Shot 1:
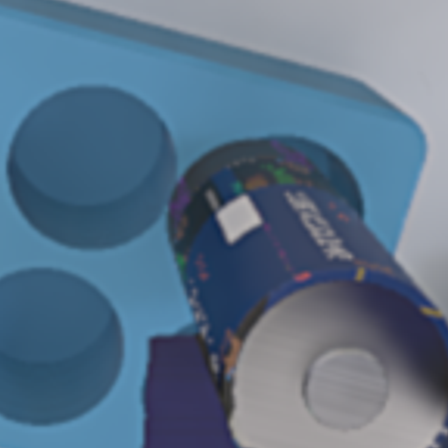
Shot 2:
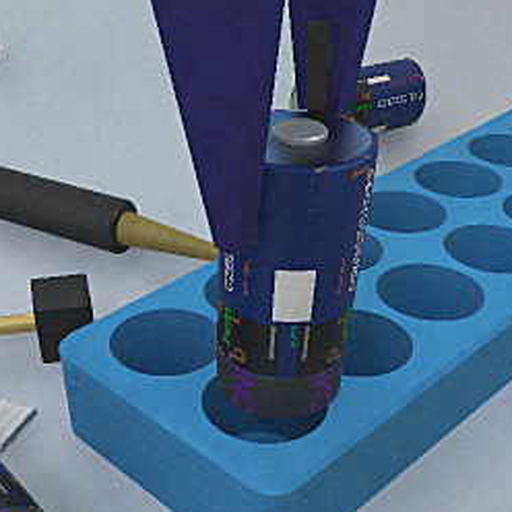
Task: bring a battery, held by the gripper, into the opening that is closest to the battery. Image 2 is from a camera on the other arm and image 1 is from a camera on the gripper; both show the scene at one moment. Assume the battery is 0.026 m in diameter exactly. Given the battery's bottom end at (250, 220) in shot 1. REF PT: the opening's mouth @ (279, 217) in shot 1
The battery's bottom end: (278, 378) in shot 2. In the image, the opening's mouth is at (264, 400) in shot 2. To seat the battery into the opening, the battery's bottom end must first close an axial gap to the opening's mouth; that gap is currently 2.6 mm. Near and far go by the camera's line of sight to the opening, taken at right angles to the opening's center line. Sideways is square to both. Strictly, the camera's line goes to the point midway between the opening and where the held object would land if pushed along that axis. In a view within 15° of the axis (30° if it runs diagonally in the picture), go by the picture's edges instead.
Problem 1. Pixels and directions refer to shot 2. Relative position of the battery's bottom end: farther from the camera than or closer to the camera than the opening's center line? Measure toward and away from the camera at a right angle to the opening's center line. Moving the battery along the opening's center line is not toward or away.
Farther
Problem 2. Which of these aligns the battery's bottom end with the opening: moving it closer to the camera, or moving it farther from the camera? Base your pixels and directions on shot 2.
Closer
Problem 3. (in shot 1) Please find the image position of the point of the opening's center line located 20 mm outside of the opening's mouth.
(312, 268)
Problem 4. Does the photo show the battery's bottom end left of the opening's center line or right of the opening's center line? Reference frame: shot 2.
Right
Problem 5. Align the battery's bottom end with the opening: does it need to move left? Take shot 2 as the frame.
Yes
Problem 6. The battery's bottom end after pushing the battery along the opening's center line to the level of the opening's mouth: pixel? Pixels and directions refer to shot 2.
(277, 388)
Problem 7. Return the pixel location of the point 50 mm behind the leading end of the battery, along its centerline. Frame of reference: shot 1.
(343, 385)
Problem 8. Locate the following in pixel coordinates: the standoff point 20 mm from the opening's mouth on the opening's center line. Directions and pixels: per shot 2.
(270, 319)
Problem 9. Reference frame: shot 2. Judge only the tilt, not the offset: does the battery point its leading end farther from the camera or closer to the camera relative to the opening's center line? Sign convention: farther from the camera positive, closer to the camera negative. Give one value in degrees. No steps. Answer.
0
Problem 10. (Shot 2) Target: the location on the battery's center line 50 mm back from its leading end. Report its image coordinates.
(299, 136)
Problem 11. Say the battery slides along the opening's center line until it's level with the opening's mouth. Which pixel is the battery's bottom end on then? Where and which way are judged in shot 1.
(247, 214)
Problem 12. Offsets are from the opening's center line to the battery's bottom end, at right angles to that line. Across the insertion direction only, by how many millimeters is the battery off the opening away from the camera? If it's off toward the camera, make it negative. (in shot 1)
-3.0 mm
